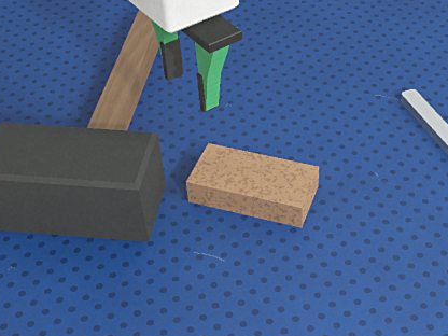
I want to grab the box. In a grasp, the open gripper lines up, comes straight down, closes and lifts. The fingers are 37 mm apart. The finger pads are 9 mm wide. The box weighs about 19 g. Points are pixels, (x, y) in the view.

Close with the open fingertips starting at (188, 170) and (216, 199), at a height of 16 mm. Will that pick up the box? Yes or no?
No
